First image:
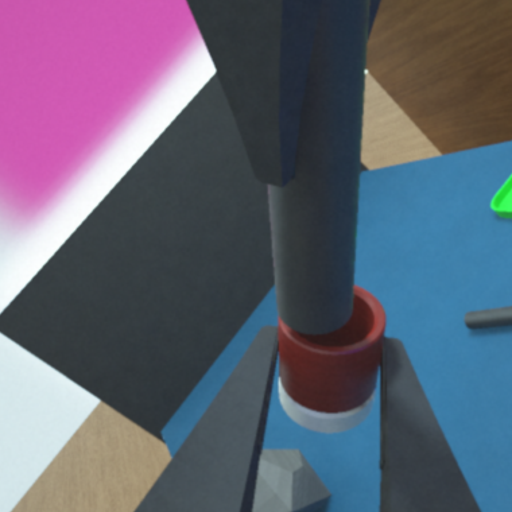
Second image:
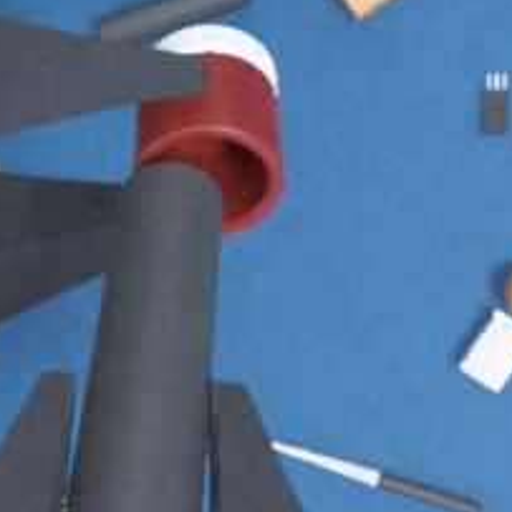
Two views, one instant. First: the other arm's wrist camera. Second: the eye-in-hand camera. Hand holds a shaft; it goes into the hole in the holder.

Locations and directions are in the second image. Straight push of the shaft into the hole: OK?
No. Swing the shaft's back end 4 deg right, pivoting on its tip. Move the shaft 5.2 mm right and 2.1 mm farther from the camera. Then guide it straight in.
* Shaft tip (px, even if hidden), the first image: x=314, y=308
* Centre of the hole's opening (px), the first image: x=332, y=313
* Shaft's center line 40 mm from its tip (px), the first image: x=312, y=117
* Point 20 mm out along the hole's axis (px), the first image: x=337, y=233
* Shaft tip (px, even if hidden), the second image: x=171, y=198
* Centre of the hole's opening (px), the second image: x=207, y=186
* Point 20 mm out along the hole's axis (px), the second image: x=208, y=287
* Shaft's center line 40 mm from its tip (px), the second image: x=143, y=431
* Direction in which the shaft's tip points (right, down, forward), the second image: [0.16, -0.70, 0.70]
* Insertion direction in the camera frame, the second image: [0.10, -0.71, 0.70]
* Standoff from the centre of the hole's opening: 4.9 mm
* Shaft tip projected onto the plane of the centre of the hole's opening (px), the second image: x=172, y=175
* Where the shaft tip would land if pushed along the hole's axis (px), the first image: x=313, y=326
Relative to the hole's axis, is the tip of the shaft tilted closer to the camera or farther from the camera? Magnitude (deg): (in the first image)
Farther, 3 deg
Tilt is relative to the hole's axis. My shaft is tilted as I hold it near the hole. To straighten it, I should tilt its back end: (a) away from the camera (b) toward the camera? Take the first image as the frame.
a
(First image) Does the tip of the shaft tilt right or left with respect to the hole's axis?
Right
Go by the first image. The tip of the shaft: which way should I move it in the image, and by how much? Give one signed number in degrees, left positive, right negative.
2°
